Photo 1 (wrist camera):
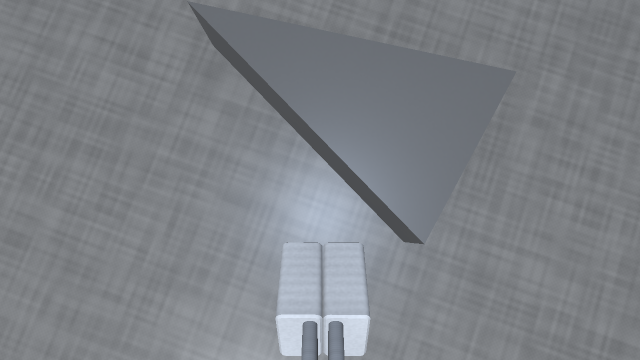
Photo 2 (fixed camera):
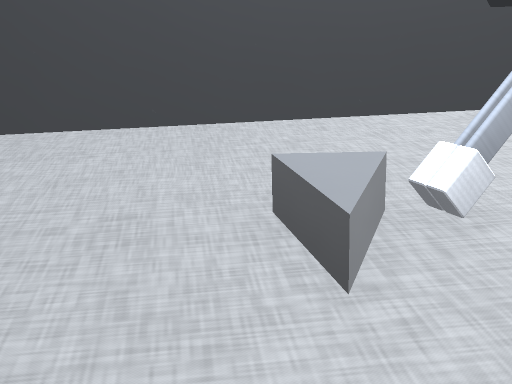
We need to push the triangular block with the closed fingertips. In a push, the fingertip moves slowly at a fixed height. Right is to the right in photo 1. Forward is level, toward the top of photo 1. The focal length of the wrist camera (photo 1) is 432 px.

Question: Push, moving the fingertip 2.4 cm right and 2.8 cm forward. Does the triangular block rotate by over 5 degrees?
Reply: Yes

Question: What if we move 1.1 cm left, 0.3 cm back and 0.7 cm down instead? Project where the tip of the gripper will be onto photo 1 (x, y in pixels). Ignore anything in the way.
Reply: (284, 274)

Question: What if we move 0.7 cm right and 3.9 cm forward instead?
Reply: (348, 114)
